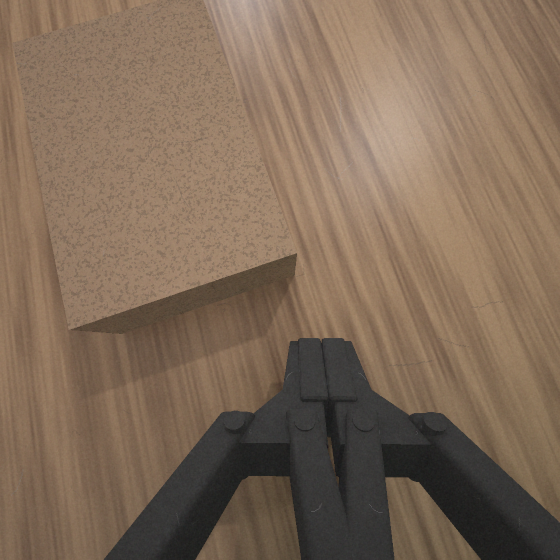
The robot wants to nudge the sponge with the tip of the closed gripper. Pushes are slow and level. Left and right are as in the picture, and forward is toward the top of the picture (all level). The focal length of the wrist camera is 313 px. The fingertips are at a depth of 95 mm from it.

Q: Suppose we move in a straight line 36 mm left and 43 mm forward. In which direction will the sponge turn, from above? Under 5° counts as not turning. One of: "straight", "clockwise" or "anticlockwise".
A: straight

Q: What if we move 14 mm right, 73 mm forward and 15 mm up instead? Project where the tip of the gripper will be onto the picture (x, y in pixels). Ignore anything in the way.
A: (365, 115)
